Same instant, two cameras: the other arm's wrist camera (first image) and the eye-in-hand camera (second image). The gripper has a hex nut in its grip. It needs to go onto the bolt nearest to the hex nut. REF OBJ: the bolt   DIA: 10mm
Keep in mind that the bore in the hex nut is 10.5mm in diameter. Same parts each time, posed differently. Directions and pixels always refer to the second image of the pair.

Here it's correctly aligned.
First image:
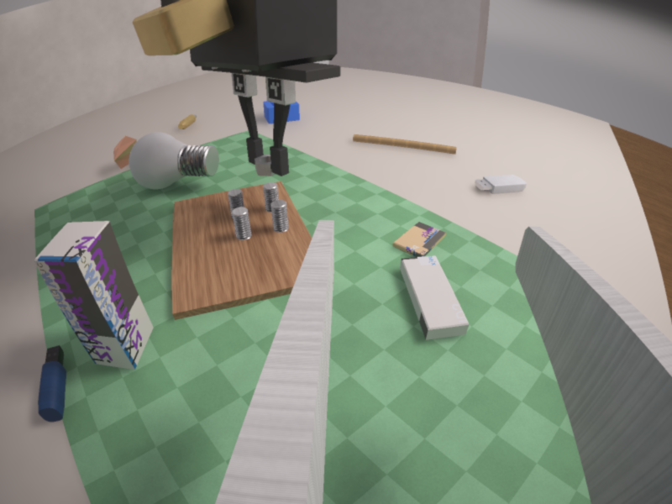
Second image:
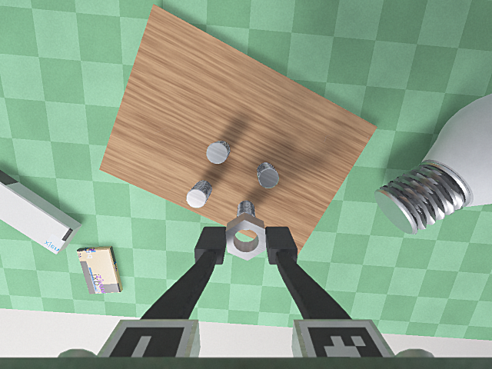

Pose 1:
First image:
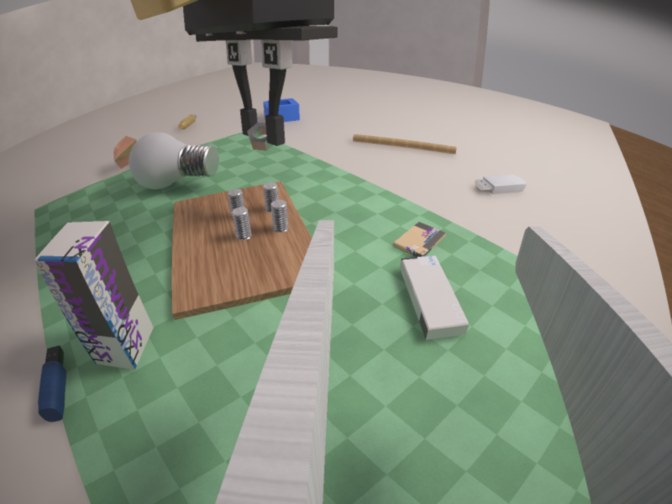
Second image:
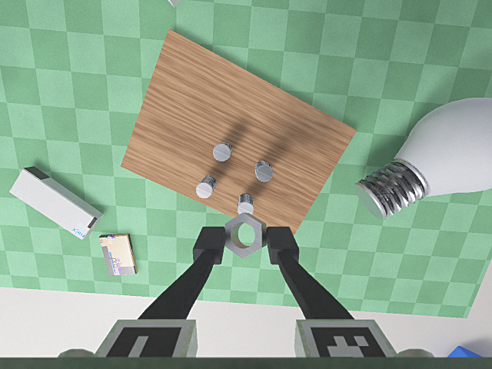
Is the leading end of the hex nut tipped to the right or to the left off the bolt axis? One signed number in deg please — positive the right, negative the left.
+18.7
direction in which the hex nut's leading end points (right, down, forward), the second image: [0.33, 0.15, 0.93]
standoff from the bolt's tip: 32 mm

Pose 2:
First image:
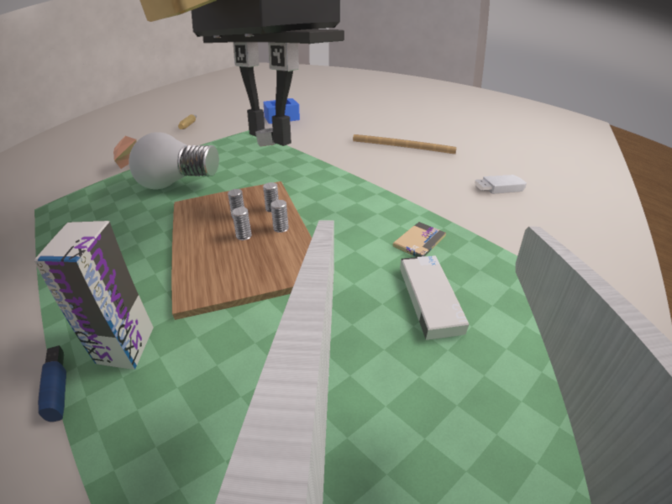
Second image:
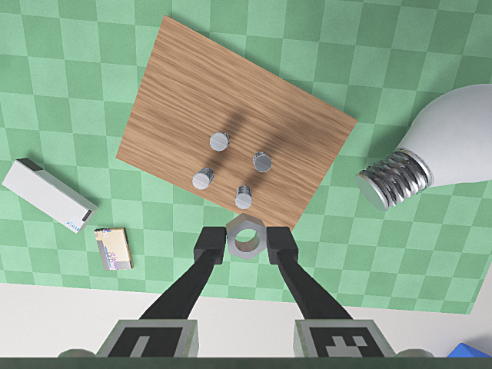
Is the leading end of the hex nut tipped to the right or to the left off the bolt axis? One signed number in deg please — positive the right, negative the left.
-9.5
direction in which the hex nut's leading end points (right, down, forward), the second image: [-0.16, -0.25, 0.96]
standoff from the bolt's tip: 29 mm

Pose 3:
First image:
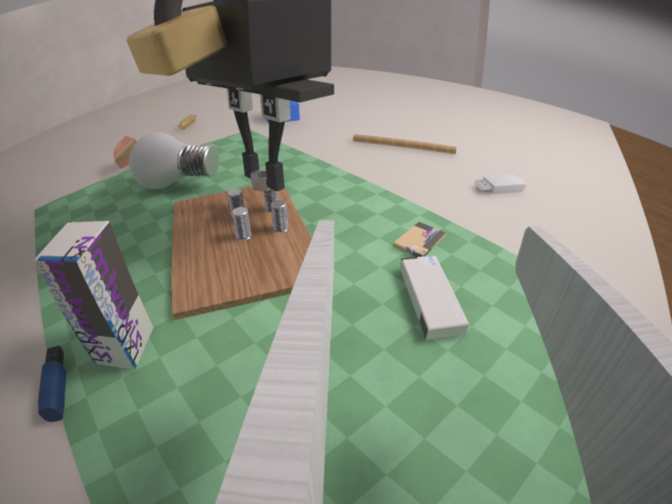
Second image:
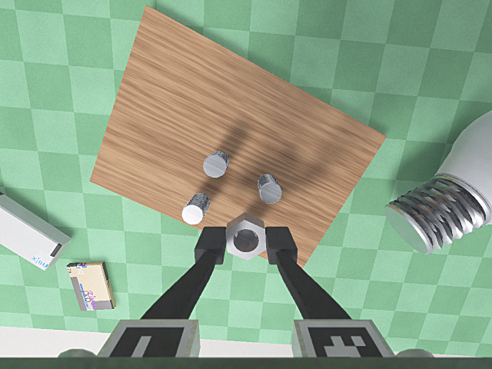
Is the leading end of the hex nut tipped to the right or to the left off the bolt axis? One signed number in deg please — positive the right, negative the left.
0.0
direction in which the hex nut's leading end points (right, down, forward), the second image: [0.00, -0.25, 0.97]
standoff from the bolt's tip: 2 mm
